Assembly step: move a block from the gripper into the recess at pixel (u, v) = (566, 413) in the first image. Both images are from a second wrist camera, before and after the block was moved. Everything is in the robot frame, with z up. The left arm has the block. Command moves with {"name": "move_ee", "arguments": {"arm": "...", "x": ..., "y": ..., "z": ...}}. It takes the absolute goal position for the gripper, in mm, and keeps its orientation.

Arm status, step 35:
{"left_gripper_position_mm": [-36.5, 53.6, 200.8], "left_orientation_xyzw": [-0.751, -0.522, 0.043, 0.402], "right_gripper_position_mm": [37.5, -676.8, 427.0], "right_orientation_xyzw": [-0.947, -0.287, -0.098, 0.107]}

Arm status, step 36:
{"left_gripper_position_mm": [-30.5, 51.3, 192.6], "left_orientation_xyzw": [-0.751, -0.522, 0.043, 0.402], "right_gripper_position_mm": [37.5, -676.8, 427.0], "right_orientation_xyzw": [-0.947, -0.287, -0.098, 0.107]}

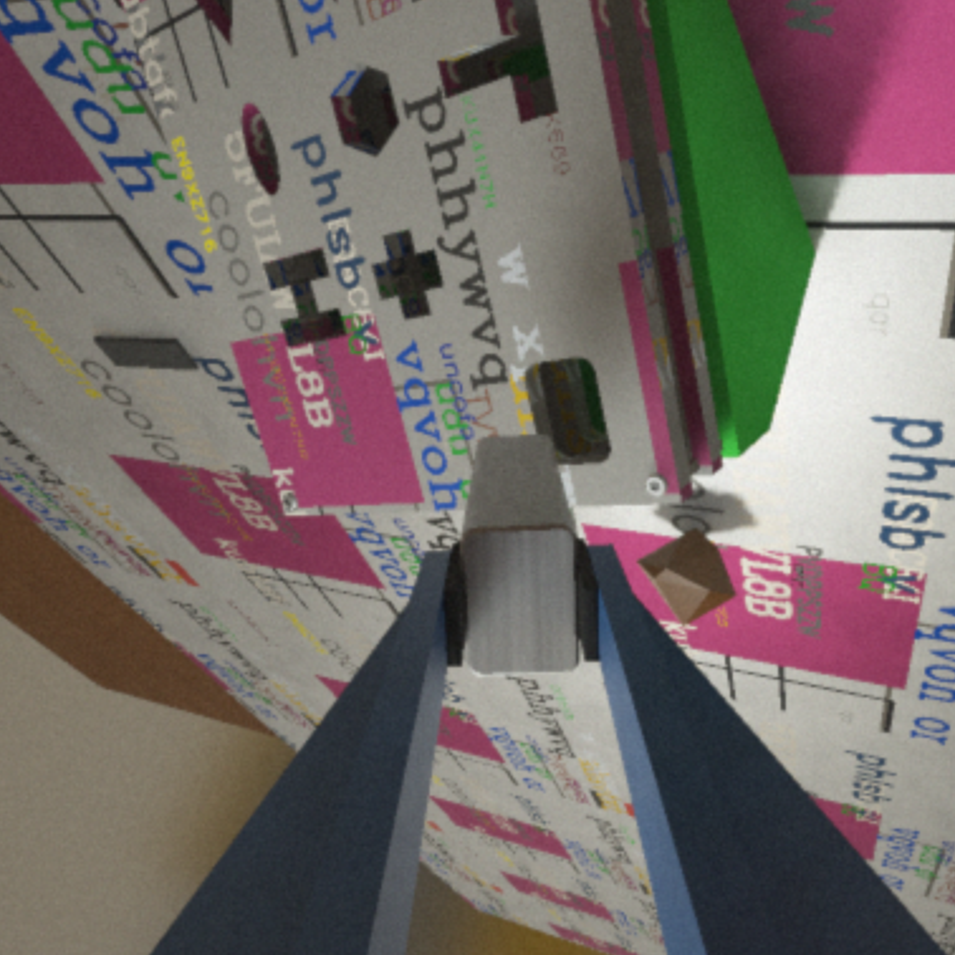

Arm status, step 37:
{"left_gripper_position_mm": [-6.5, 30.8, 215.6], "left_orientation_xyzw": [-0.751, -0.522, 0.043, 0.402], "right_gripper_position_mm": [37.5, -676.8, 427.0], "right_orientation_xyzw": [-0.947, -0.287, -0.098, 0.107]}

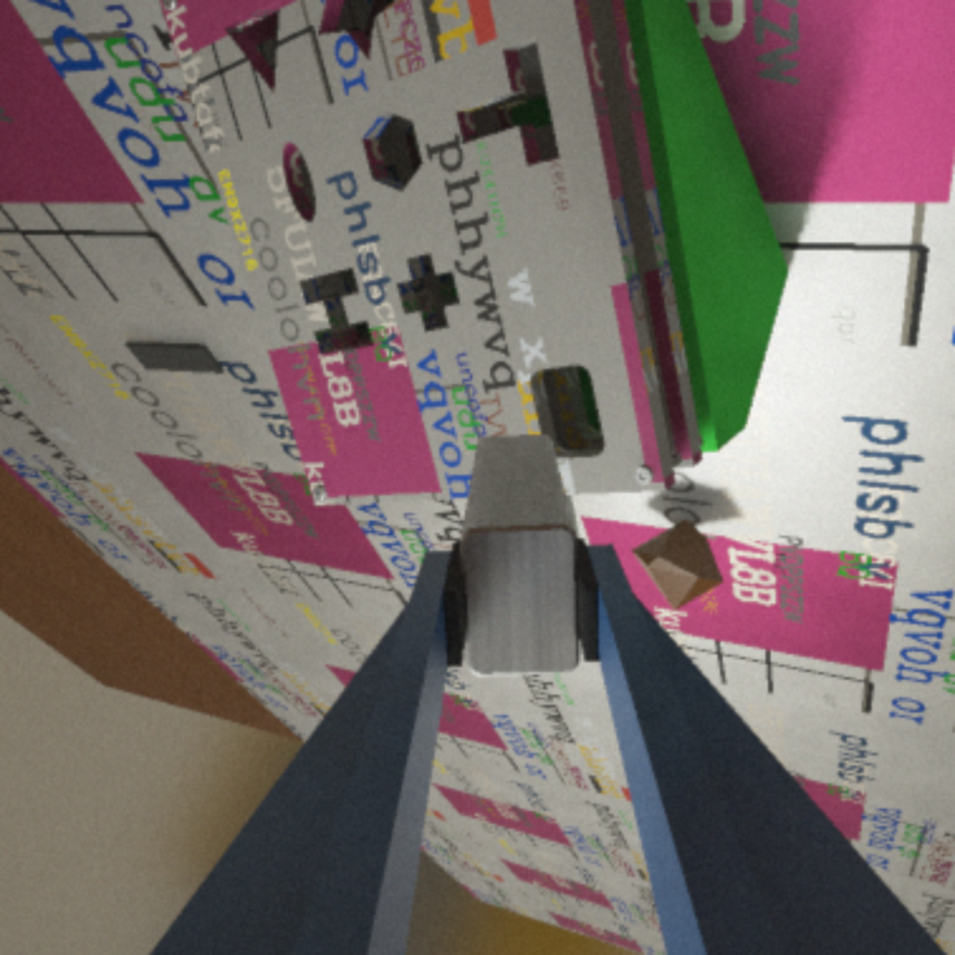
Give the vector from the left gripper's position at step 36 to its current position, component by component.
[24.0, -20.5, 23.0]

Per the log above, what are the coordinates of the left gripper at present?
[-6.5, 30.8, 215.6]
